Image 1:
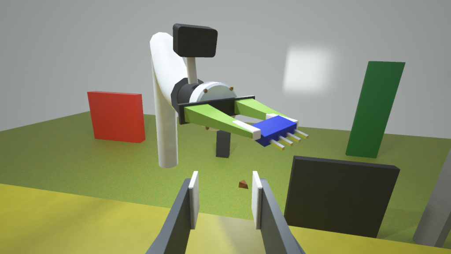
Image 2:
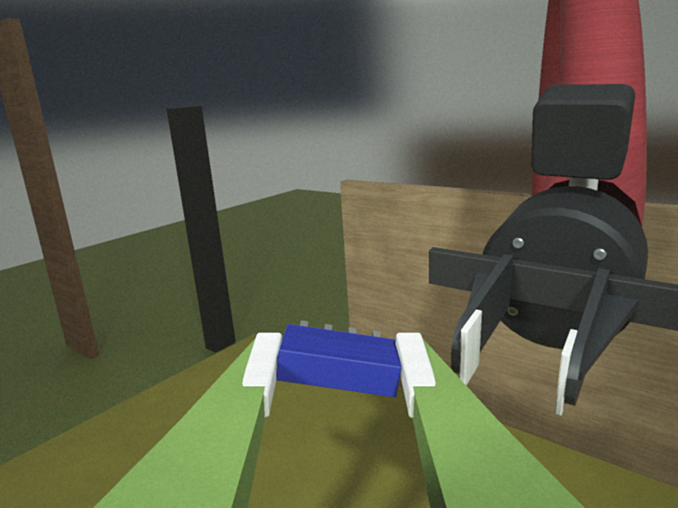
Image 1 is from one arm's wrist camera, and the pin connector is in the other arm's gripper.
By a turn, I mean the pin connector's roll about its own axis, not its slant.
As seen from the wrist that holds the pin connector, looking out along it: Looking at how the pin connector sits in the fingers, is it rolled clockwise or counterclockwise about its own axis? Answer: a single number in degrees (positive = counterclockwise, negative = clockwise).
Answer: -8.3

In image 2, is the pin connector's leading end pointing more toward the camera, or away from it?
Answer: away
